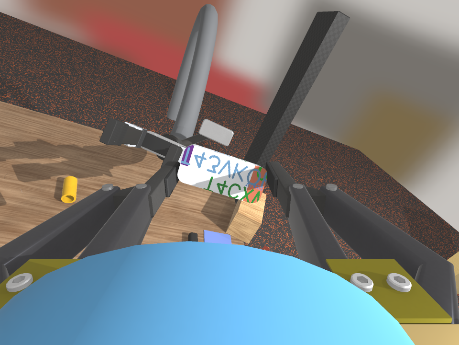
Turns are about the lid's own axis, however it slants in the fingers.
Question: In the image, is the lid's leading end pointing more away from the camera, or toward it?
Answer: away
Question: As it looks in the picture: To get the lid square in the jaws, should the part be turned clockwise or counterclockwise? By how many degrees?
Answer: counterclockwise, 18.6°
